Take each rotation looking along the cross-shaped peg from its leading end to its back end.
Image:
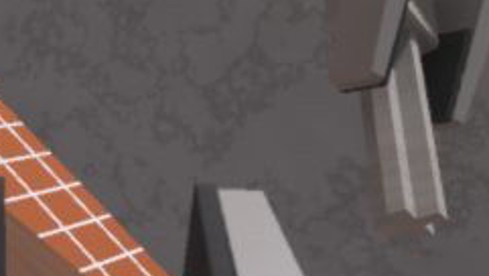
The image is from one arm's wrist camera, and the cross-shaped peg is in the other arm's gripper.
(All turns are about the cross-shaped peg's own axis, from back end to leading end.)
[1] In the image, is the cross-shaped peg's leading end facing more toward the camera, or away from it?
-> Toward
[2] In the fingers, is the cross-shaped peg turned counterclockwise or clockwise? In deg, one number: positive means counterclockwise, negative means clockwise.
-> -13.9
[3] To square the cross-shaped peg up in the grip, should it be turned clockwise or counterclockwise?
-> Counterclockwise
